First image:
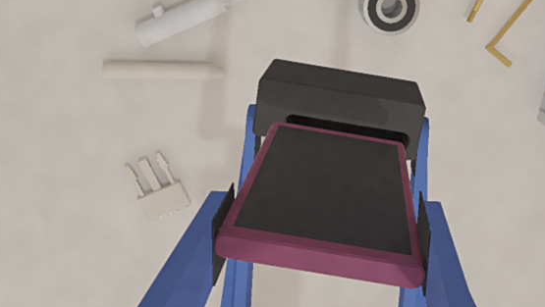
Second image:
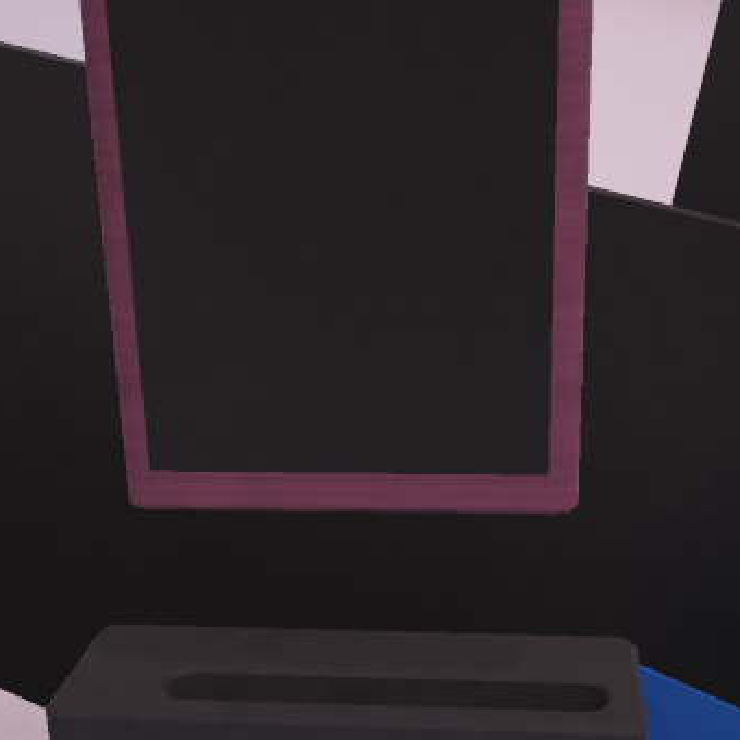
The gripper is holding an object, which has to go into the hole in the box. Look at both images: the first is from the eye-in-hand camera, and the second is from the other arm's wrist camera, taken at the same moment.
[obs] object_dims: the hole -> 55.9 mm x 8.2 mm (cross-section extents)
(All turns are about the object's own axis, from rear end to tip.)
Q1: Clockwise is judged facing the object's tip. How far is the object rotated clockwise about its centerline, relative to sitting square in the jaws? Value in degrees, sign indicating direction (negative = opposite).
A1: -7

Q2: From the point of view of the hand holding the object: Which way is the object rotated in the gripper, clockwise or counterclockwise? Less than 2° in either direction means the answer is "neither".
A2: Clockwise

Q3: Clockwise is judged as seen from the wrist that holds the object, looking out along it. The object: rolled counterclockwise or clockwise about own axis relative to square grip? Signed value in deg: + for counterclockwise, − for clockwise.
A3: -7

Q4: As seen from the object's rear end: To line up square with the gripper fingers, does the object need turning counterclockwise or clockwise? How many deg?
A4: 7° counterclockwise
